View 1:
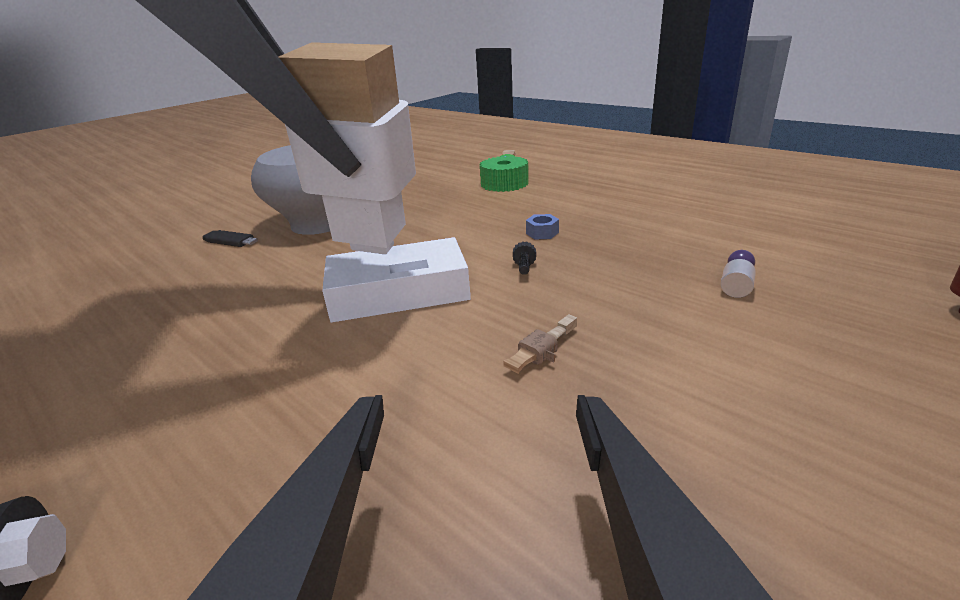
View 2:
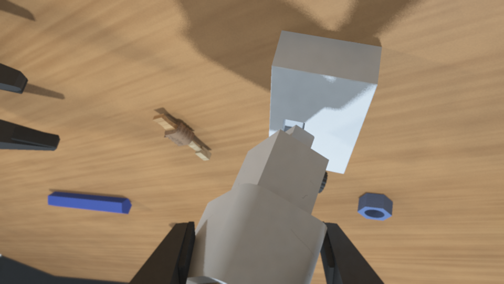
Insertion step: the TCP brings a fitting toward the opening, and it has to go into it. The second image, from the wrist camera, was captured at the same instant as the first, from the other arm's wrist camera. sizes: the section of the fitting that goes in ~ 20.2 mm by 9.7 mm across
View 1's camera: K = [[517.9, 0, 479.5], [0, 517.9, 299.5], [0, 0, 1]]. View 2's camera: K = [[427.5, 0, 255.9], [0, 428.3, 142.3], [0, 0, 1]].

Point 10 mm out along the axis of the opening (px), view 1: (406, 249)
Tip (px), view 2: (293, 137)
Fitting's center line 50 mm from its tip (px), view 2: (251, 244)
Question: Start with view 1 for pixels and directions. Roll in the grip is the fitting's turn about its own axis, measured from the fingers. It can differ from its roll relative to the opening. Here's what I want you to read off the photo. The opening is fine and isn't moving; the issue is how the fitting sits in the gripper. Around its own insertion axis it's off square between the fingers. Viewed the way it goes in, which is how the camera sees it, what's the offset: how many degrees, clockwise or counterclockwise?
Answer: 28 degrees clockwise
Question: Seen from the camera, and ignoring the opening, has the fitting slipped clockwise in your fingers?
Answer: Yes
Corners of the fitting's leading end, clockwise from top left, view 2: (274, 139), (296, 124), (314, 136), (290, 149)
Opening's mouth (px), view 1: (408, 266)
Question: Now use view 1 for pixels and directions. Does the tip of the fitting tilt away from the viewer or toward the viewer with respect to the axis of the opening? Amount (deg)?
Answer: Away, 7°
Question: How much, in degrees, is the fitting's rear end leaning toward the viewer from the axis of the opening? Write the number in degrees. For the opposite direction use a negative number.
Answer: 7
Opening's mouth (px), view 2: (292, 133)
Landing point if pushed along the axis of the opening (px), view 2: (298, 113)
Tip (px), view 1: (372, 247)
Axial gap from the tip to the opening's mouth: 12.9 mm
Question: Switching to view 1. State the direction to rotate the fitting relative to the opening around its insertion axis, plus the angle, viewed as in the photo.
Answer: counterclockwise, 28°
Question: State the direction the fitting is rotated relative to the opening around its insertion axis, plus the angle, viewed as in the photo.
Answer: clockwise, 28°
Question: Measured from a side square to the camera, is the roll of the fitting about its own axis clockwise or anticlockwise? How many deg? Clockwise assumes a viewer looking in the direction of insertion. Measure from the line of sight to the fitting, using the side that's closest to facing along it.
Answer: Clockwise, 31°
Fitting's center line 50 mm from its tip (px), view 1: (355, 155)
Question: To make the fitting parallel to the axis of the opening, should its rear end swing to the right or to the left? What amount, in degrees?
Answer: 0°
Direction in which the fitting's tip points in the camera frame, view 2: [0.35, -0.81, 0.47]
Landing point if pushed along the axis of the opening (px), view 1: (377, 269)
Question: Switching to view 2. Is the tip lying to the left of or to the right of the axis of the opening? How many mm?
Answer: Right, 0.8 mm
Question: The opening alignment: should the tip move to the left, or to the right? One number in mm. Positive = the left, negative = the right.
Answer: 0.8
